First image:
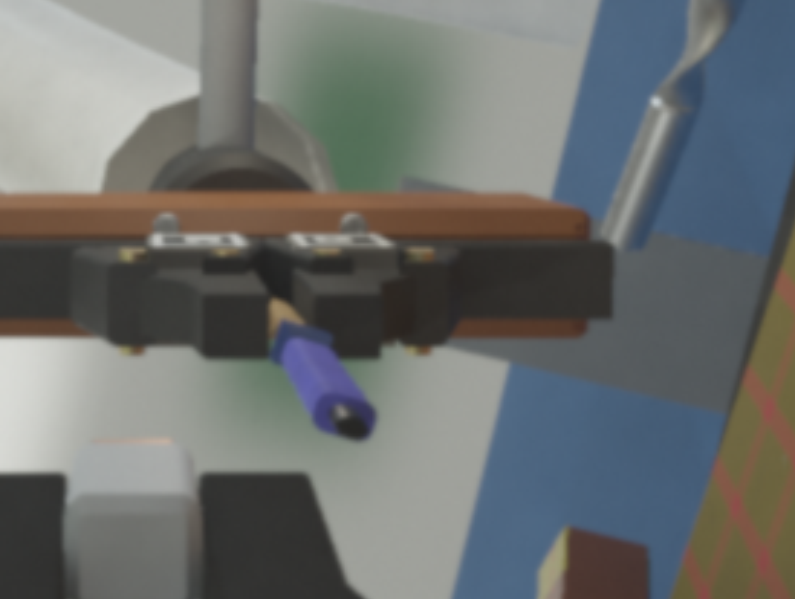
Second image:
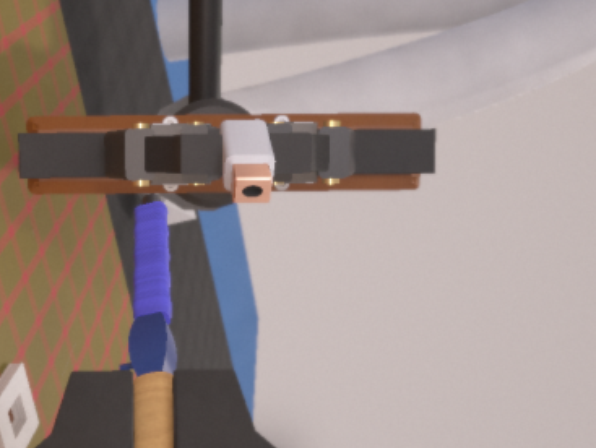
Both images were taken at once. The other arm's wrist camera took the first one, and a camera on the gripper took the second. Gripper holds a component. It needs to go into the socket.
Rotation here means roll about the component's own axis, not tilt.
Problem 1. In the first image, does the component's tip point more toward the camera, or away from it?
toward

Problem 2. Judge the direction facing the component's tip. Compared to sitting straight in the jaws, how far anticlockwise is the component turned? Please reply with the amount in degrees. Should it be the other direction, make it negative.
-17

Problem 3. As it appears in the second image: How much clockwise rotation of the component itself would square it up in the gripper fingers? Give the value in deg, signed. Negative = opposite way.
17
